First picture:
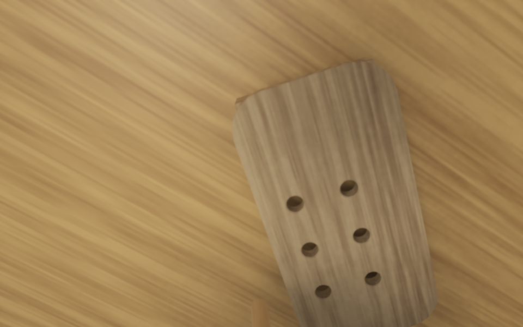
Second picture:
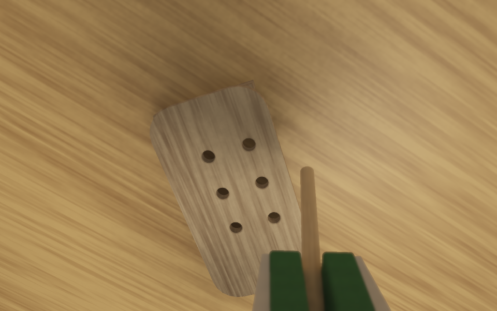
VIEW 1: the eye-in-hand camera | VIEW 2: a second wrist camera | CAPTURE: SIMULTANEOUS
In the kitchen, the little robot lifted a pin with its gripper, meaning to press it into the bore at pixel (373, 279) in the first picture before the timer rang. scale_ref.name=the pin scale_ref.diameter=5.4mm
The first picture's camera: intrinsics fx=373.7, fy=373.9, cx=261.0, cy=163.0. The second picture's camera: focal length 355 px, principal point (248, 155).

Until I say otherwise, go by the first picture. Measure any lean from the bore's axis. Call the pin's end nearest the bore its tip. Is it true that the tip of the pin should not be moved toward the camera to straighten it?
No
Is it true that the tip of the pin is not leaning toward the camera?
Yes
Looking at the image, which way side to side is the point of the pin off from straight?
Left
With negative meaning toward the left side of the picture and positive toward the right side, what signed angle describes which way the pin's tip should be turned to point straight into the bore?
+6.3°
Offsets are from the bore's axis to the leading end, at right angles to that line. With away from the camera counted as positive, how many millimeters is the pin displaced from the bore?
-10 mm
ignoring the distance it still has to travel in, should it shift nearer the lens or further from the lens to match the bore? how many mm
further from the lens, 10 mm
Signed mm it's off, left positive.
40 mm
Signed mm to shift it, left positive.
-40 mm
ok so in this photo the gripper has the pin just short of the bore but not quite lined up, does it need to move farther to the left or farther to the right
farther to the right
